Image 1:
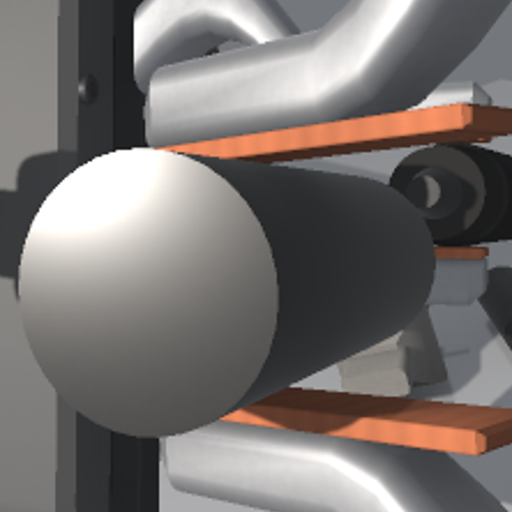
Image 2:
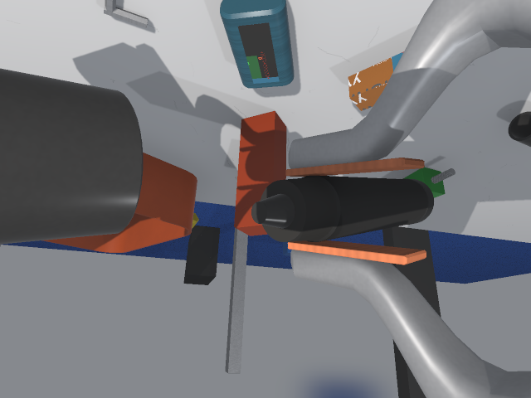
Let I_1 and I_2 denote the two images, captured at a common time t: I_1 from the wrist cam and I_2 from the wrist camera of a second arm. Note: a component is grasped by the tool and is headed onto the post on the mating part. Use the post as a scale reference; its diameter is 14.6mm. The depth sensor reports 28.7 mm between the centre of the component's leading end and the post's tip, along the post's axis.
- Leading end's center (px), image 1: (345, 261)
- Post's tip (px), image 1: (422, 192)
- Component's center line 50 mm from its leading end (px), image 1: (140, 293)
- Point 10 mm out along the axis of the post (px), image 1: (403, 190)
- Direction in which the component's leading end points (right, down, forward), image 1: [0.52, -0.04, 0.85]
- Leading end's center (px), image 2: (113, 163)
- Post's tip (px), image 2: (258, 212)
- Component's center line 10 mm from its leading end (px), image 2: (23, 159)
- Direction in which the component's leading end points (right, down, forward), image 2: [0.72, -0.02, 0.69]
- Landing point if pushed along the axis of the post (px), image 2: (262, 170)
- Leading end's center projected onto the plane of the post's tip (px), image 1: (412, 253)
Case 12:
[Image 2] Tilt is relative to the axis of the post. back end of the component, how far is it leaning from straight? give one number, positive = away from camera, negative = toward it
+3°
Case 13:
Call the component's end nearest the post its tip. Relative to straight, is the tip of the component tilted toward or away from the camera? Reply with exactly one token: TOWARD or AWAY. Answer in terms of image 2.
TOWARD
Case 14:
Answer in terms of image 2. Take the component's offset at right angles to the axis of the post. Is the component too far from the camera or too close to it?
Too close to the camera, by 1.0 mm.
